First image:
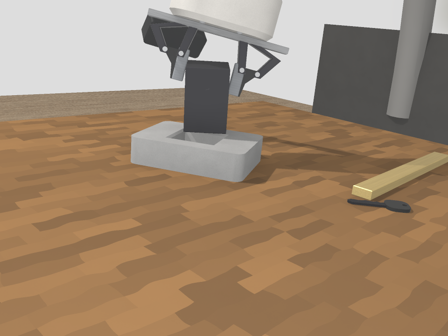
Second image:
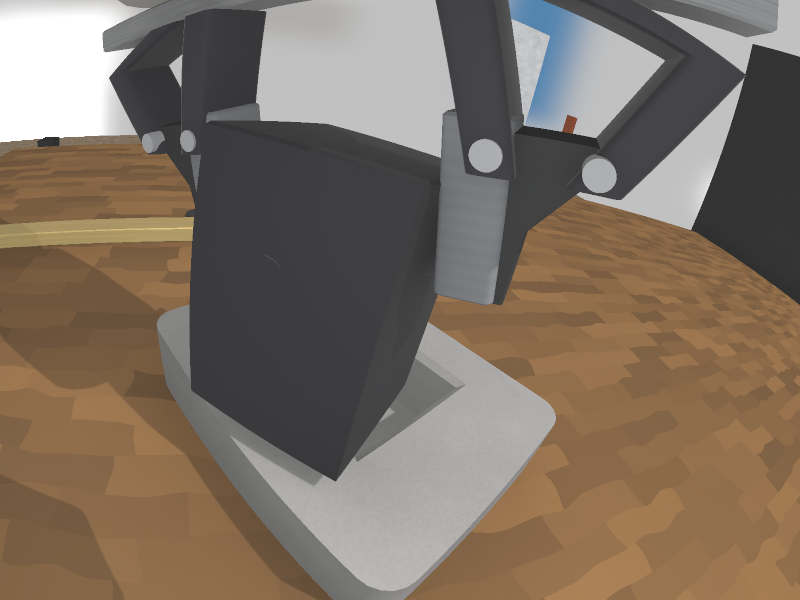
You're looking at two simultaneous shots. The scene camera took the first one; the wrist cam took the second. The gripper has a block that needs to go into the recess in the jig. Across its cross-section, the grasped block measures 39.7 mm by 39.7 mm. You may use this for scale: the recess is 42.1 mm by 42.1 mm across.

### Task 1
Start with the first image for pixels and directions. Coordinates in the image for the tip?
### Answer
(204, 126)

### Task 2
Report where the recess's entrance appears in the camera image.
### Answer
(198, 136)

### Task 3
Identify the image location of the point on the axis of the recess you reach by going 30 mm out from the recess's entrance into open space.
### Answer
(200, 104)

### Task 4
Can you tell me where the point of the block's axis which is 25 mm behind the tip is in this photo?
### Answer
(206, 101)

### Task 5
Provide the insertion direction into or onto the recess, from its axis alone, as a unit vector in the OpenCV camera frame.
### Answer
[-0.09, 0.95, 0.30]

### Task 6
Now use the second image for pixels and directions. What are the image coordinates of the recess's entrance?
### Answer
(360, 370)

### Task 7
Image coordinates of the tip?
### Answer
(304, 391)

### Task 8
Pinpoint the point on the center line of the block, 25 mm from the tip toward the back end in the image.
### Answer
(321, 305)

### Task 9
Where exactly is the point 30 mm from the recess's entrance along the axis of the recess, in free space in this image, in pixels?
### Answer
(380, 280)

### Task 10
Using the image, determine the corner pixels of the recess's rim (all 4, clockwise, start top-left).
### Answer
(258, 353), (362, 313), (457, 383), (357, 452)

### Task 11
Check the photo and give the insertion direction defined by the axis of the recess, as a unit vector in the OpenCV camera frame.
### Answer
[-0.22, 0.84, 0.50]

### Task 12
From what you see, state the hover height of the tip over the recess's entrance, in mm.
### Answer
4.4

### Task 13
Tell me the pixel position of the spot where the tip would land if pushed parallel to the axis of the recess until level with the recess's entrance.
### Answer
(303, 403)

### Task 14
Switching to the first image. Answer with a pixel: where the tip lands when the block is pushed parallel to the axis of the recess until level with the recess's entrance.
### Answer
(204, 131)

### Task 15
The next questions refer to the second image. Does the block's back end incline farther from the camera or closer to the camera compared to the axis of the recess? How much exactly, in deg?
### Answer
3° farther

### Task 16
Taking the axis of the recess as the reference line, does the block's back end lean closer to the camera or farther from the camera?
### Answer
farther

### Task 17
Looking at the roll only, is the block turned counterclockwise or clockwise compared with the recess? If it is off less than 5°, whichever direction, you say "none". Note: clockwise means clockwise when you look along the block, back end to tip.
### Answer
counterclockwise

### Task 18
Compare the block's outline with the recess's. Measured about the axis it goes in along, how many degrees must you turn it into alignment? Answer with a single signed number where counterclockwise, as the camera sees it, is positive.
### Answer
-19 degrees

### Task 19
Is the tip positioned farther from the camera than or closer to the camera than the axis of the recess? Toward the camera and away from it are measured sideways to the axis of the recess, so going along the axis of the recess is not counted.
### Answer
closer

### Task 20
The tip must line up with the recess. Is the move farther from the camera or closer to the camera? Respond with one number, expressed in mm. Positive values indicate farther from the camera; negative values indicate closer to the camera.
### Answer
16.7

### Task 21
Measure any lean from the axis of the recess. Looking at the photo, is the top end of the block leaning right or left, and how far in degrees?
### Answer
Right, 3°

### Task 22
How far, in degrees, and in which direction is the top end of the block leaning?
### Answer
3° to the right

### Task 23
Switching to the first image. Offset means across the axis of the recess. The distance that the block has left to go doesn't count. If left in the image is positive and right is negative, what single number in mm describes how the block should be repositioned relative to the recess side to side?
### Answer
+5.7 mm

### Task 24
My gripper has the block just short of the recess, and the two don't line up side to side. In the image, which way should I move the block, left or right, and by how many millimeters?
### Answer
Left, 5.7 mm

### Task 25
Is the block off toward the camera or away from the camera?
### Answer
away from the camera

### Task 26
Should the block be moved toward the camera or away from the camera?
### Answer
toward the camera
